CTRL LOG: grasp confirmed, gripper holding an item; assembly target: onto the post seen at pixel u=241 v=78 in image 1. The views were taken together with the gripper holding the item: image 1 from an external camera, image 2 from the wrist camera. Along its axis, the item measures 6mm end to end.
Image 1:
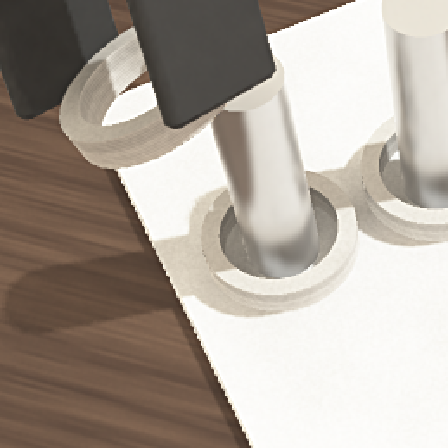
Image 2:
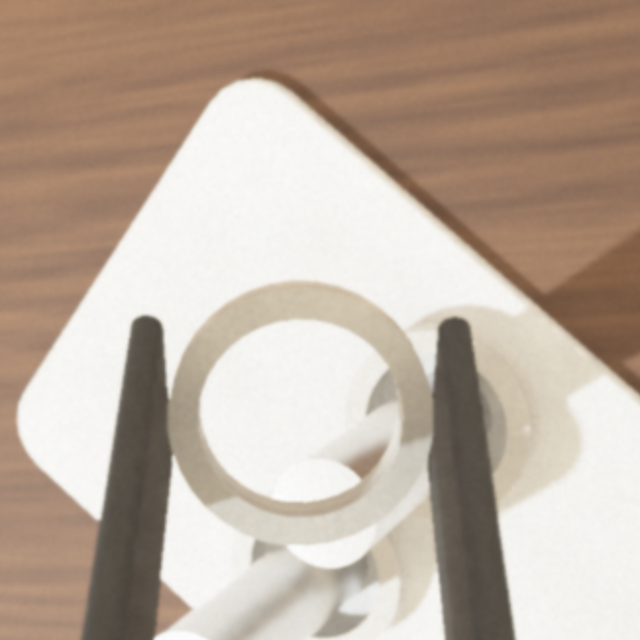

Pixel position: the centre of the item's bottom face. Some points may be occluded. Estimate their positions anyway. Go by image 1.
(163, 100)

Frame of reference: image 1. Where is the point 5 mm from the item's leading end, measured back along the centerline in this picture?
(145, 77)

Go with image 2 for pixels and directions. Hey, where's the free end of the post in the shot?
(323, 513)

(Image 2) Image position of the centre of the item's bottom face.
(300, 407)

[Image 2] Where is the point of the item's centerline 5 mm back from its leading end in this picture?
(301, 418)

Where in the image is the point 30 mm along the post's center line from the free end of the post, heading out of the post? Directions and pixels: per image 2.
(217, 595)

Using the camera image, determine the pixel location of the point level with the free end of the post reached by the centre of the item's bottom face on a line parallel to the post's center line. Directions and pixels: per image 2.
(338, 384)

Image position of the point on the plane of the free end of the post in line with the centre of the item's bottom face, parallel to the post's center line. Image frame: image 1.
(178, 147)

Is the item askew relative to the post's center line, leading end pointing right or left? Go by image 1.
Right

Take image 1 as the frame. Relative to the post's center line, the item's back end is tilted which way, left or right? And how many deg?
Left, 18.3°

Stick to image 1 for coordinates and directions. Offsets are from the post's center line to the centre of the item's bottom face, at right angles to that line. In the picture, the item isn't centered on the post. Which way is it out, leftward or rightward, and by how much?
Leftward, 13.2 mm

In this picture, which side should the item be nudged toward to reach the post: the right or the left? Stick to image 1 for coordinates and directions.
It should be nudged toward the right.

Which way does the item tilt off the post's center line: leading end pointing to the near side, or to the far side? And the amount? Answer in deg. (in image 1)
Near side, 17.5°

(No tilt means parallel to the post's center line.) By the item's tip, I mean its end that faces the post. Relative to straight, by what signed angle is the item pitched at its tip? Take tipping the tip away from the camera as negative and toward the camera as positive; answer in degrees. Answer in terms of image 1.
+17.5°

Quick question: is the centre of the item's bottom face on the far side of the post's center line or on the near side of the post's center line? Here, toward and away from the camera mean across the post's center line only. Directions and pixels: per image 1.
Near side

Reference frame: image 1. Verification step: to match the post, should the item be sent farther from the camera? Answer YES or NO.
YES
